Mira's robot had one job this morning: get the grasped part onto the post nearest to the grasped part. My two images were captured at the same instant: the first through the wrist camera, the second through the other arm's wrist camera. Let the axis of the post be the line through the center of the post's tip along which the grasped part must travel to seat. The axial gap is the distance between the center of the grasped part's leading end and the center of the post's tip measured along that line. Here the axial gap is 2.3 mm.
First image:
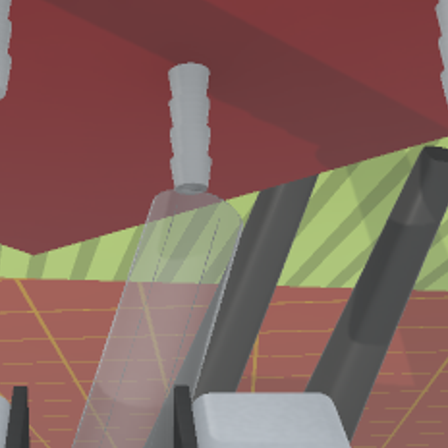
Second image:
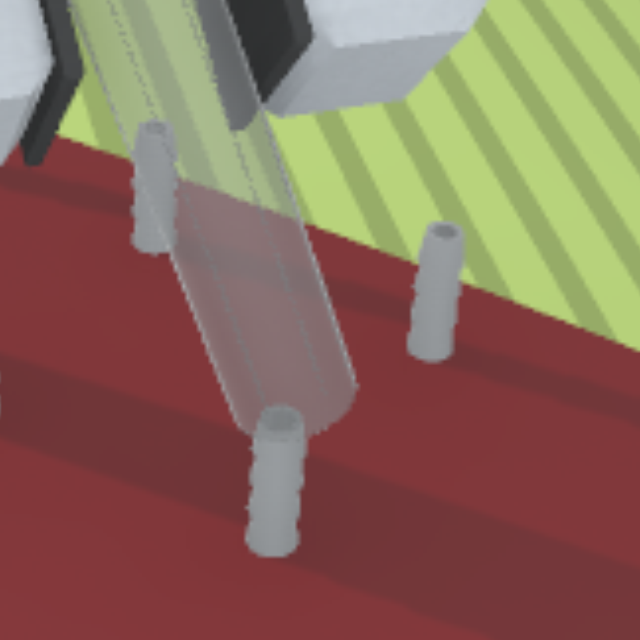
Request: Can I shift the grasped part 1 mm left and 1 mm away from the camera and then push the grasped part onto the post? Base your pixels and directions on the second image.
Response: No. Swing the grasped part's back end 19 degrees right, pivoting on its leading end. Then make that move, and slide it straight on.
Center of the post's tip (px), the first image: (191, 188)
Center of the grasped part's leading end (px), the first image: (197, 213)
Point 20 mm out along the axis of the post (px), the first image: (195, 377)
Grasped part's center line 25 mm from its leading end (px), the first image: (130, 430)
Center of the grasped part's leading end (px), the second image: (295, 401)
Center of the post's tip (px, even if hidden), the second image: (281, 418)
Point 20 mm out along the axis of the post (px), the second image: (297, 206)
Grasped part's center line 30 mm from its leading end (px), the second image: (172, 67)
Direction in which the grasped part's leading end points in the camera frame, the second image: [0.33, 0.67, 0.66]
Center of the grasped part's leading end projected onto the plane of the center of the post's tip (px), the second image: (293, 424)
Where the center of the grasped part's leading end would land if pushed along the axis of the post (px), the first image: (197, 192)
